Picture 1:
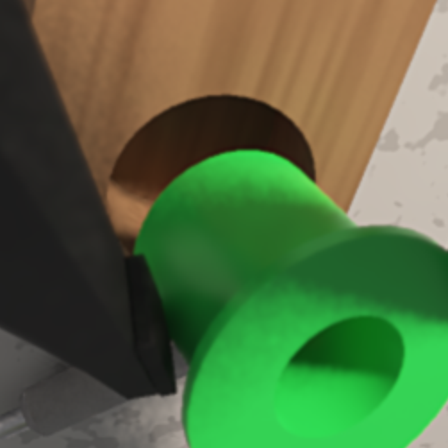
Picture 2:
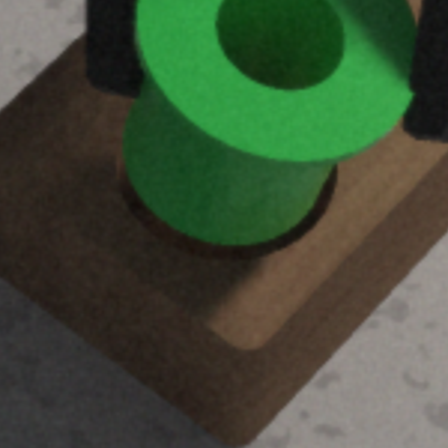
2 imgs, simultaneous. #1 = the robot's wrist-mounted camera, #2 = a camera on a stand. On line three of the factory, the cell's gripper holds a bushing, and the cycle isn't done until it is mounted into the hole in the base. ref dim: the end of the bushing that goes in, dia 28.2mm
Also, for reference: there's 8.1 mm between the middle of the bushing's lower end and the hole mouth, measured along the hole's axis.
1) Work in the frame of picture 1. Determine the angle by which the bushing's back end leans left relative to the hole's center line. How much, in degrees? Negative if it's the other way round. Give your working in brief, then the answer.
Leading end at [229, 243]
30 mm back along its center line: [333, 369]
If it were straight, that would be at [288, 385]
The difference has a component of 48.3 px right
At about 8.59 px/mm, that's 48.3 / 8.59 = 5.6 mm
Its back end leans asin(5.6 / 30) = 11° that way, so its leading end points left
=> -11

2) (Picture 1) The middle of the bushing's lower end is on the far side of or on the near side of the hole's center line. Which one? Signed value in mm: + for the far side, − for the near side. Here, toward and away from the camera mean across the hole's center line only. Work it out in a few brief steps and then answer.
Picture 1: leading end at [229, 243], hole at [214, 193]
Picture 2: leading end at [223, 153], hole at [227, 165]
Let g be the gap along the axis, d the offset away from picture 1's camera, and s the offset to the right in picture 1
s ≈ -0.8 mm
In picture 1 it looks 7.2 mm out along the axis: 0.54 g + 0.84 d = 7.2
In picture 2 it looks 1.5 mm out along the axis: 0.54 g - 0.84 d + 0.02 s = 1.5
Solving: g = 8.1 mm, d = 3.4 mm
=> 3.4
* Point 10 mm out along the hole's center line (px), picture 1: [230, 230]
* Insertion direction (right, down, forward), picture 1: [-0.26, -0.57, 0.78]
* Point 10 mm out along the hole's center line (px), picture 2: [231, 125]
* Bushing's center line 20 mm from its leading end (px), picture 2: [258, 79]
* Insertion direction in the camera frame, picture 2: [-0.11, 0.61, 0.79]
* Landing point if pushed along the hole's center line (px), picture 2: [220, 185]
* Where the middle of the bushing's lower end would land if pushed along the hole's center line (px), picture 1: [216, 213]

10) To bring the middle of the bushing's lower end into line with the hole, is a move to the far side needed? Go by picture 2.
Yes

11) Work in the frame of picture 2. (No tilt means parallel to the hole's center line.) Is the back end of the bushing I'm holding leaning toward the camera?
Yes.

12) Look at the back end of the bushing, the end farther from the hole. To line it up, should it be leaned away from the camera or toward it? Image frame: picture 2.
Away
